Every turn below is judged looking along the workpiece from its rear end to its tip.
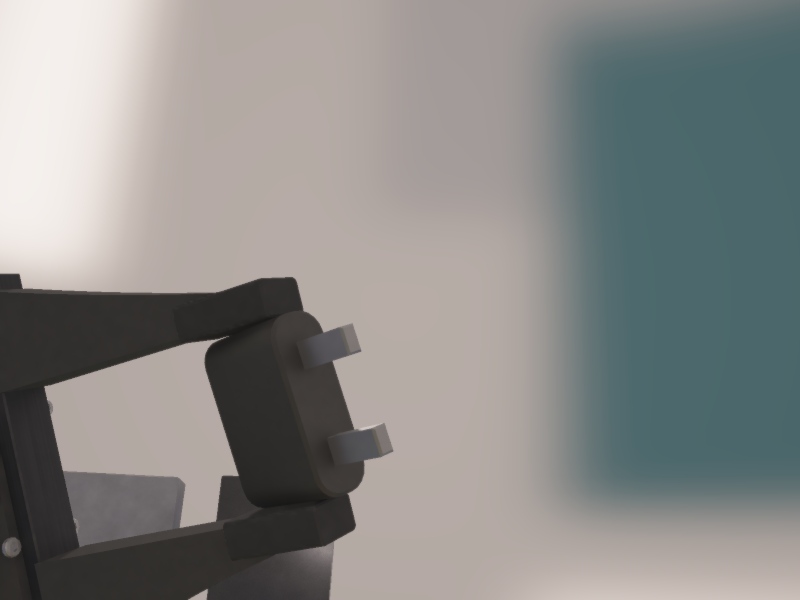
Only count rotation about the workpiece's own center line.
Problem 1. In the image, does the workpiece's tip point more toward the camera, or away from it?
toward
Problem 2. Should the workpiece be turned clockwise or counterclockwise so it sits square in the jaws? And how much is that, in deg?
counterclockwise, 4°
